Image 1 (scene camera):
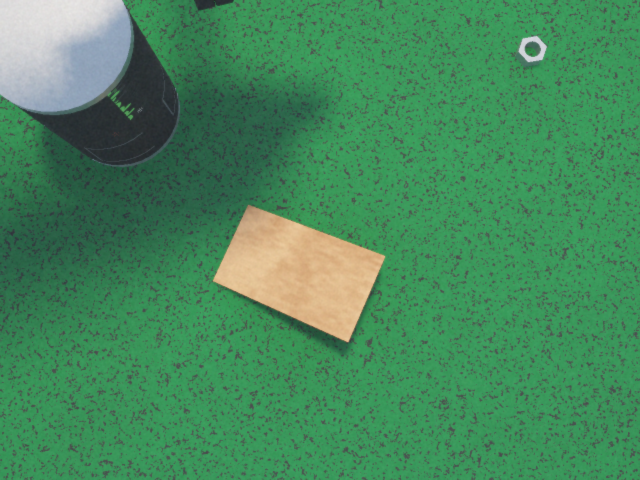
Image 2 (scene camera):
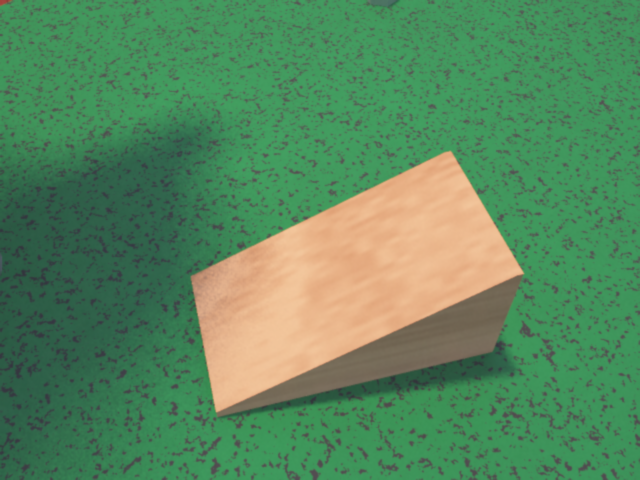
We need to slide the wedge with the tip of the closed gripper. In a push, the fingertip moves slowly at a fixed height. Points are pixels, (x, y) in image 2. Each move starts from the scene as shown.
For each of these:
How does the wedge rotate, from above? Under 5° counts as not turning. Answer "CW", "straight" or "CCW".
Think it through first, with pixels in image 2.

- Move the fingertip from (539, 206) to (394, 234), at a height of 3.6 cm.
Center of mass: (376, 282)
The line of the push goes through the center of mass.
That leaves almost no lever to turn it.
Answer: straight

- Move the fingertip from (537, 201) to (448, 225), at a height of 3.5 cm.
Center of mass: (376, 282)
Looking along the push, its line passes 0.1 cm left of the center of mass.
That leaves almost no lever to turn it.
Answer: straight

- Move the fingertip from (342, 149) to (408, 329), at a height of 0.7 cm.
Center of mass: (376, 282)
Looking along the push, its line passes 0.7 cm left of the center of mass.
Pushing on the left turns it clockwise.
Answer: CW

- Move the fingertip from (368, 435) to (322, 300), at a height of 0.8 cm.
Center of mass: (376, 282)
Looking along the push, its line passes 1.8 cm left of the center of mass.
Pushing on the left turns it clockwise.
Answer: CW

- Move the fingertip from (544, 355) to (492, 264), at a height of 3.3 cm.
Center of mass: (376, 282)
Looking along the push, its line passes 2.9 cm right of the center of mass.
Pushing on the right turns it counterclockwise.
Answer: CCW

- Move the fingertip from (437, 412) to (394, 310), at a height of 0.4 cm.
Center of mass: (376, 282)
Looking along the push, its line passes 0.5 cm right of the center of mass.
Pushing on the right turns it counterclockwise.
Answer: CCW
